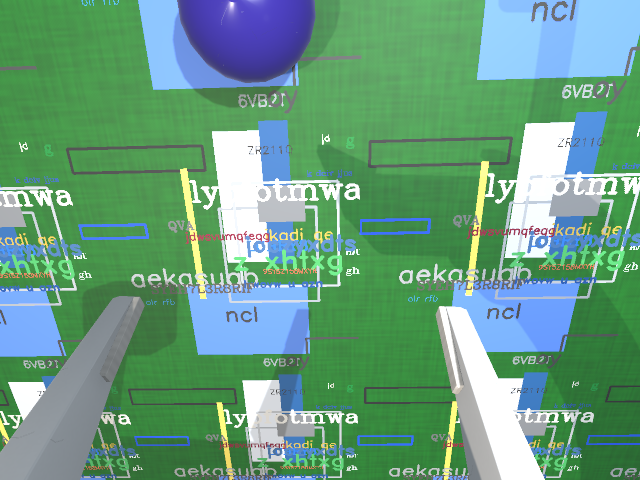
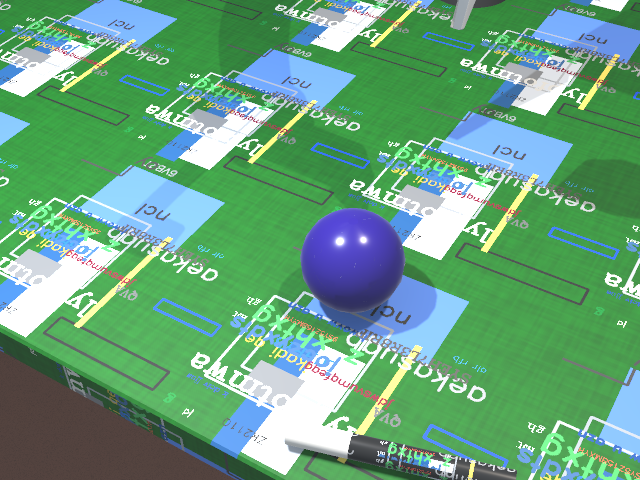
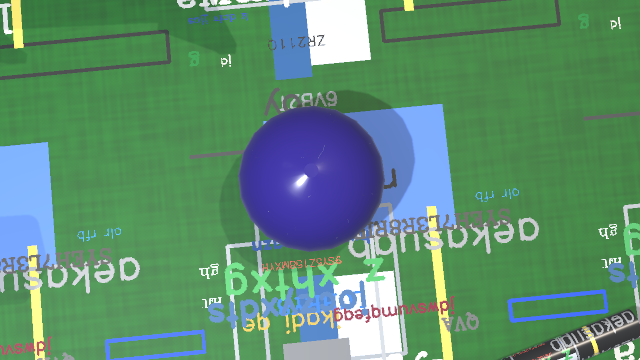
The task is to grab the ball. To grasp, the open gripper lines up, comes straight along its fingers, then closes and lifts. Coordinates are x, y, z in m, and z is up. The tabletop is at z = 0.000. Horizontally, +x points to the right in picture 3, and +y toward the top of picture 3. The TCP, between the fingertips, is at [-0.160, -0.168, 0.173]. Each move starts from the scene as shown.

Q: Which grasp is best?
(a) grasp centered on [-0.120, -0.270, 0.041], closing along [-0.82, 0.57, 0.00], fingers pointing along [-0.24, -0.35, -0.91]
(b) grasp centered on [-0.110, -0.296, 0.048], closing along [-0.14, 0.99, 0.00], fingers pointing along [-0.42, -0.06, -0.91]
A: (a)

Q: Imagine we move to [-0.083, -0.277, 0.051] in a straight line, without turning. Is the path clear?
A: No.
